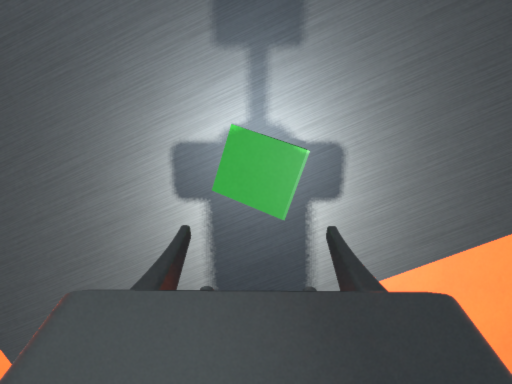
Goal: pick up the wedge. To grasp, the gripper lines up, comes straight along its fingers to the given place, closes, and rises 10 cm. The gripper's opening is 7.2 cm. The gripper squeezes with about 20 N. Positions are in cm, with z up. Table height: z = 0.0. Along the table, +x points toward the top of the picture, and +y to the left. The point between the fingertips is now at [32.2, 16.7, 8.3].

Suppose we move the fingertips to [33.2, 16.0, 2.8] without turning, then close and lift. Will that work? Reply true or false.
false
